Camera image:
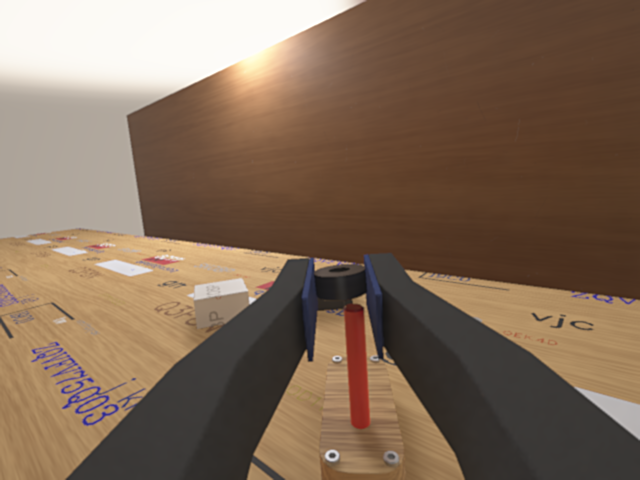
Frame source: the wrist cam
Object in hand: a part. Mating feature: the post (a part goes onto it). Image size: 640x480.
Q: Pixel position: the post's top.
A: (353, 306)

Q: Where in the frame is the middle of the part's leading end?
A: (341, 292)

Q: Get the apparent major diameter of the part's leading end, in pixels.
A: 51

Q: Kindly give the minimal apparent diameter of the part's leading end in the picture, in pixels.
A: 15

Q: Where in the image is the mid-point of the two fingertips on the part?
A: (340, 281)

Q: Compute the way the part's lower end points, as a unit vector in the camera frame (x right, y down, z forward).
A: [0.12, 0.99, 0.10]

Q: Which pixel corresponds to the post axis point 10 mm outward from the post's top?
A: (352, 282)

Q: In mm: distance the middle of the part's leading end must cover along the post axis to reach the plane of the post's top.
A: 5.1 mm

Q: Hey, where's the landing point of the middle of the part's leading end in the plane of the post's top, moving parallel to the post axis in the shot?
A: (342, 305)

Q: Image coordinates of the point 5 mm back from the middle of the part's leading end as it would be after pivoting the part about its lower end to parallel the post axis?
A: (341, 280)

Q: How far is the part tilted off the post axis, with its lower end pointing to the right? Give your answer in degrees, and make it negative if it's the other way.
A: 3

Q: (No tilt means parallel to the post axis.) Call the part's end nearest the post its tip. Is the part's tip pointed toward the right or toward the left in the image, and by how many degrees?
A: Toward the right, 3°

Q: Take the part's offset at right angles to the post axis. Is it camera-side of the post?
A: No.

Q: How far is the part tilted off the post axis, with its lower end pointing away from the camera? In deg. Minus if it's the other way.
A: -3
